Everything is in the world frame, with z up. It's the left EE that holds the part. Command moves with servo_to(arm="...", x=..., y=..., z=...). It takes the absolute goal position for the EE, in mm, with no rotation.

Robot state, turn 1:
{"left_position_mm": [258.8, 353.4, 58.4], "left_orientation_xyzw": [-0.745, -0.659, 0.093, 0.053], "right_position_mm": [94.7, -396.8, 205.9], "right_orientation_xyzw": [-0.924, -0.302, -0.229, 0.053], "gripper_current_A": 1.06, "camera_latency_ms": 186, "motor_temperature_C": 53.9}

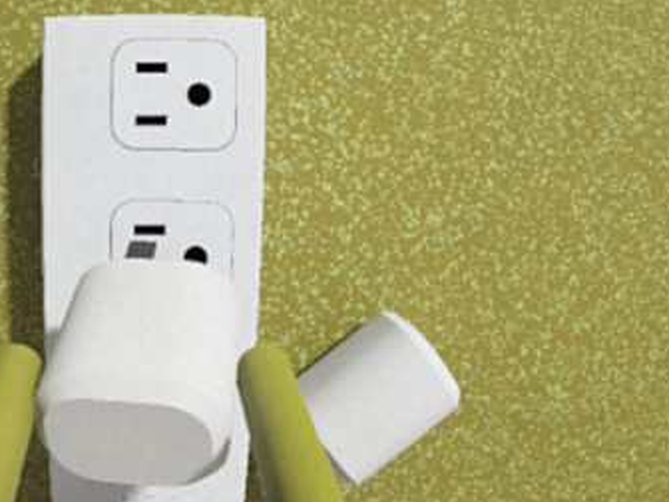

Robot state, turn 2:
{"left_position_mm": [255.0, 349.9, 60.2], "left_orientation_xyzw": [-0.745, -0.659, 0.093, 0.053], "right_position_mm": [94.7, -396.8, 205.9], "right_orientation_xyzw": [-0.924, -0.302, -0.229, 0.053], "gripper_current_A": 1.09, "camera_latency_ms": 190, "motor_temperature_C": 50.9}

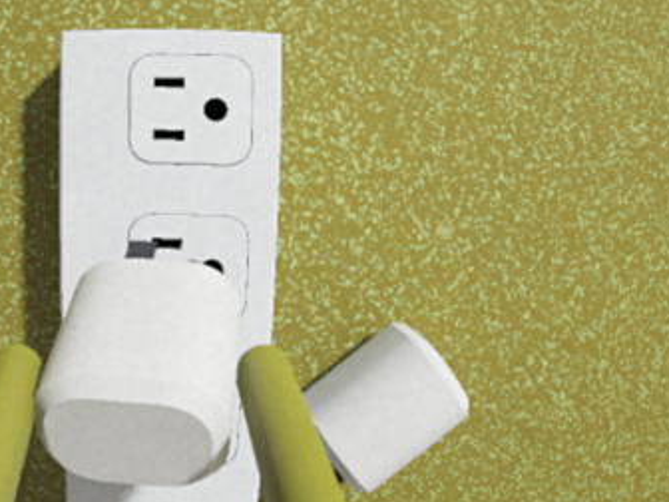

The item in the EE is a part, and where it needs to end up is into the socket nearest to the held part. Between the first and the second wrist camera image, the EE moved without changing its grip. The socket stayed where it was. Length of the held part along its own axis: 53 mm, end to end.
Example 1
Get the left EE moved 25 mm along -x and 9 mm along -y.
servo_to(arm="left", x=230.0, y=340.9, z=60.2)

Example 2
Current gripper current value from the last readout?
1.09 A
